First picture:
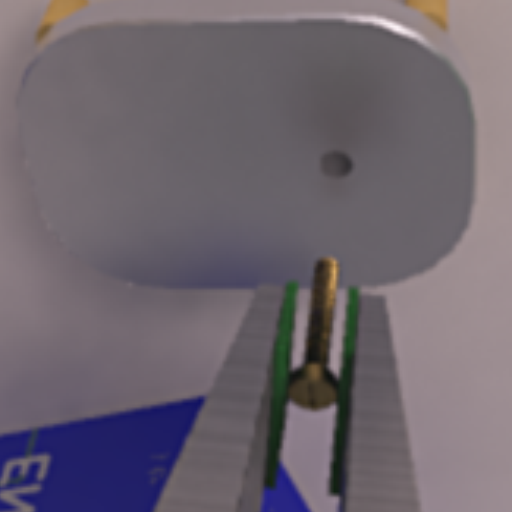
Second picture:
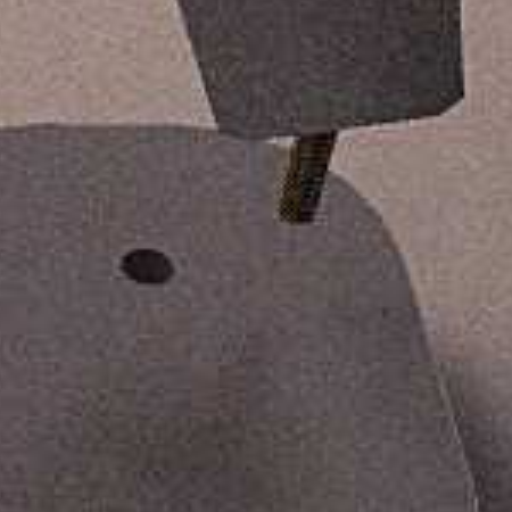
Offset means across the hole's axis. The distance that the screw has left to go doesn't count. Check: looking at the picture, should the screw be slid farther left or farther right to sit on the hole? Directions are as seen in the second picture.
Farther left
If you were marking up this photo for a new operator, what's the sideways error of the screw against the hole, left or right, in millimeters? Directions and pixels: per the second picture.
Right, 10 mm
